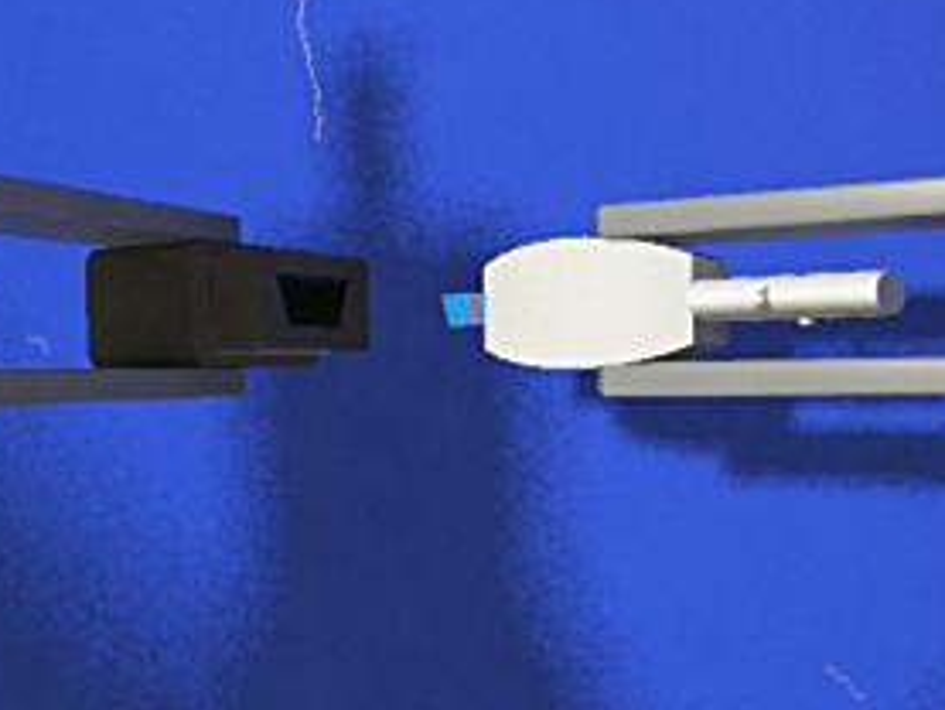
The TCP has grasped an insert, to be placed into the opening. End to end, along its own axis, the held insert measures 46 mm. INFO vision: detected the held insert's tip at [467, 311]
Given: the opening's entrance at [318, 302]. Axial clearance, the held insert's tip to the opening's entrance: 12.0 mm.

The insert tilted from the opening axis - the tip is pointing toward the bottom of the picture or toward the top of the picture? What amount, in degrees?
Up, 1°
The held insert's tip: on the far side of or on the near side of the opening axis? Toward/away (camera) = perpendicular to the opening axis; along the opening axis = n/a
Far side
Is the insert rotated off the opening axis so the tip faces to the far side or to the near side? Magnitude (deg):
Far side, 1°
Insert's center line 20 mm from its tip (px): [633, 304]
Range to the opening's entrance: 14.2 cm
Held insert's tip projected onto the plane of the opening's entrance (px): [377, 316]
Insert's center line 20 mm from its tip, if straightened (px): [634, 302]
